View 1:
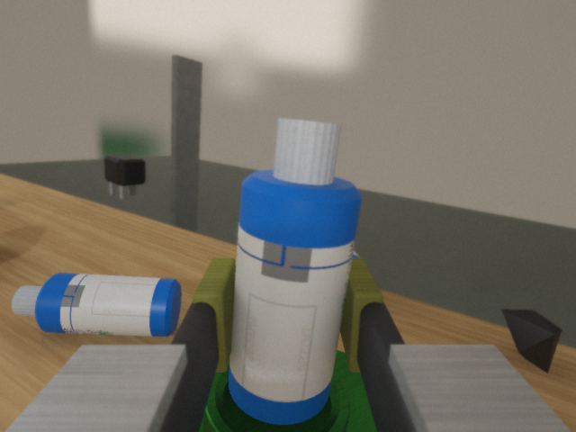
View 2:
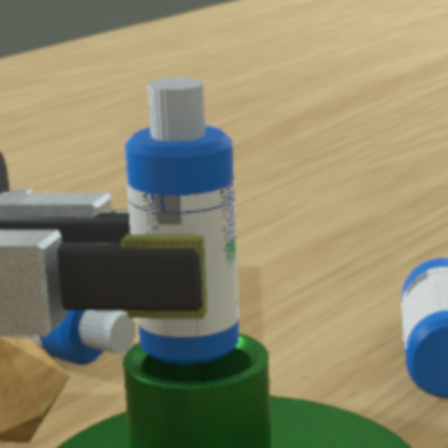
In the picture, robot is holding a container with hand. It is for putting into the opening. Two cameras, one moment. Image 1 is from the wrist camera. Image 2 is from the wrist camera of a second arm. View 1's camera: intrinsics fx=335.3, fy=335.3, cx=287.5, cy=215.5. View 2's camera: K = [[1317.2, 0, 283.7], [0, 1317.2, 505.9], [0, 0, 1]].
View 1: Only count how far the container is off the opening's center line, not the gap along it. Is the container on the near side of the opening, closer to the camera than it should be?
Yes
